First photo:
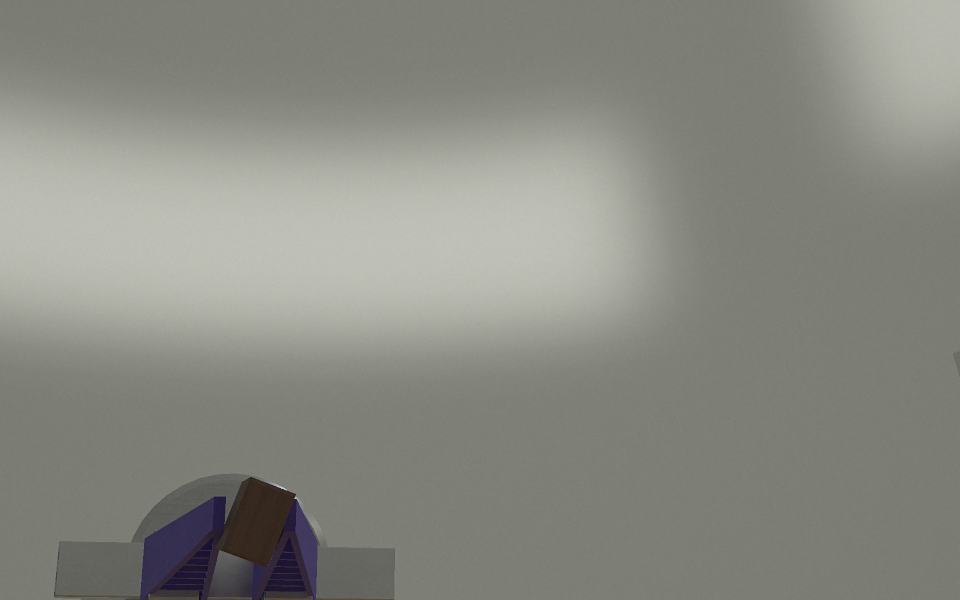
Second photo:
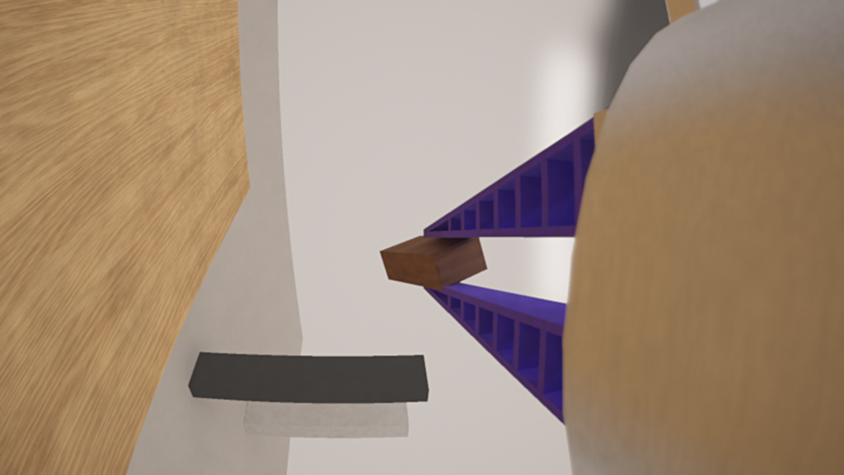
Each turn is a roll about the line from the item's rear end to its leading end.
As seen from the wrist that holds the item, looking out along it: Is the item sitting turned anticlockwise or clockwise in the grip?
anticlockwise
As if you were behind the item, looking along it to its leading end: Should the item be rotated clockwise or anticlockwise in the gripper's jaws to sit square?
clockwise
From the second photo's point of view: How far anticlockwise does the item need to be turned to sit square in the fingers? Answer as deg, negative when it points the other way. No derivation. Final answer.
-18.7
